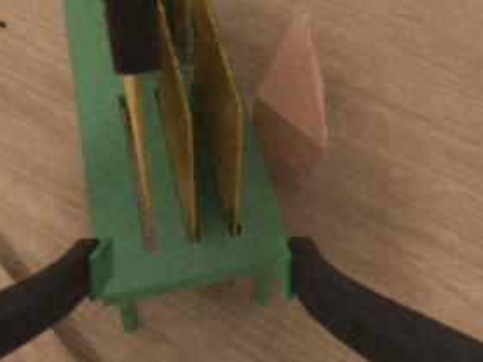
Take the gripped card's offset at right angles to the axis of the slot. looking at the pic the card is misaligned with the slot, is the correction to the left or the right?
to the left
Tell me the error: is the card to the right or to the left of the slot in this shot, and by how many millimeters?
To the right, 0.8 millimeters
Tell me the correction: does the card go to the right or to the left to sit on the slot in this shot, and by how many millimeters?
To the left, 0.8 millimeters
